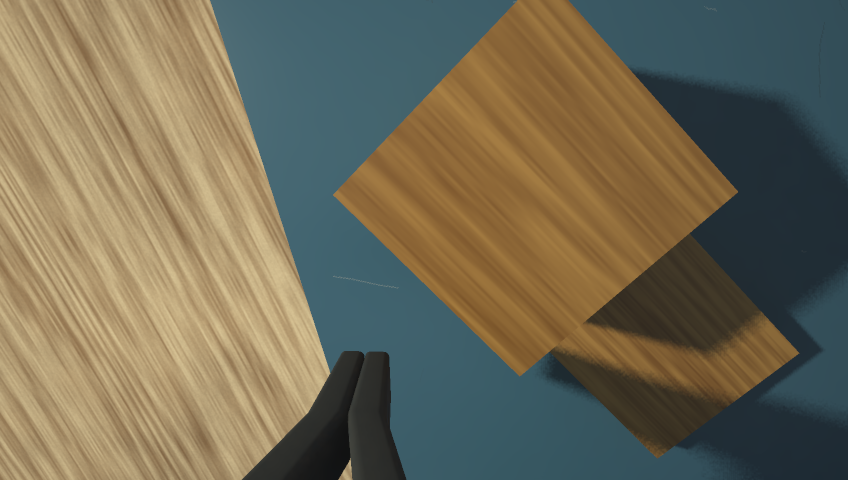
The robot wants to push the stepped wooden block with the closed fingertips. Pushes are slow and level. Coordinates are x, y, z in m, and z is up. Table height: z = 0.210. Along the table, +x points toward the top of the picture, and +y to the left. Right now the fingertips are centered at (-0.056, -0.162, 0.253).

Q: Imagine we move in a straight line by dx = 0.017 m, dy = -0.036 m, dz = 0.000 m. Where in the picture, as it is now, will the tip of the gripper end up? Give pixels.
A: (527, 309)

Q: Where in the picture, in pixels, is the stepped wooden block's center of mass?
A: (544, 217)

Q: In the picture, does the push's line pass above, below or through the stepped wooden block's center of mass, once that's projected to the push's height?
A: Below it

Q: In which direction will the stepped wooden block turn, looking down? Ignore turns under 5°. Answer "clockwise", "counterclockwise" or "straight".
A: counterclockwise

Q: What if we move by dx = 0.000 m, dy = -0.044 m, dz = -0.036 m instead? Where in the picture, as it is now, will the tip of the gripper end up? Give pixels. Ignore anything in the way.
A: (531, 320)

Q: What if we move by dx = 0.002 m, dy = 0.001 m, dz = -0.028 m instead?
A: (379, 321)
